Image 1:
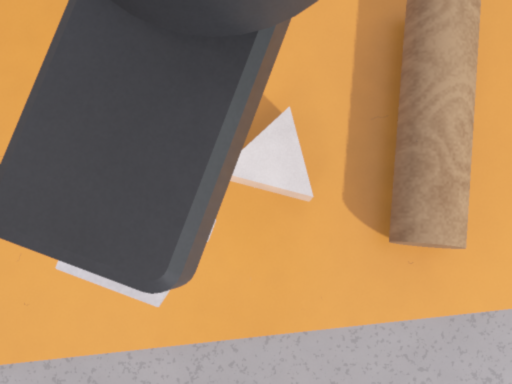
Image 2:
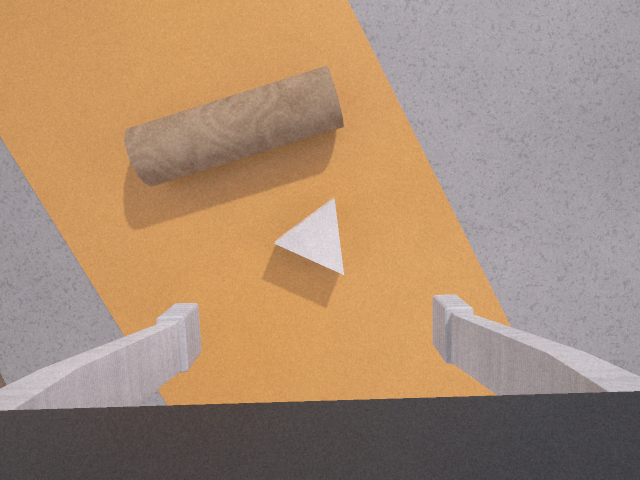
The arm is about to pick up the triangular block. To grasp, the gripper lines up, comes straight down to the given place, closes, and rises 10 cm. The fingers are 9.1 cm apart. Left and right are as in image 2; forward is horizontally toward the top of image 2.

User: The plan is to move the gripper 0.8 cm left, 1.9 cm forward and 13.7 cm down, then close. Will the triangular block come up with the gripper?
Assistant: Yes.

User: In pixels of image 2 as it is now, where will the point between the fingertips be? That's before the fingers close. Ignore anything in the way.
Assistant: (306, 235)

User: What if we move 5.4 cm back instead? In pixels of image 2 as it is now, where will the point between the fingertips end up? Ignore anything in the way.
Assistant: (316, 451)
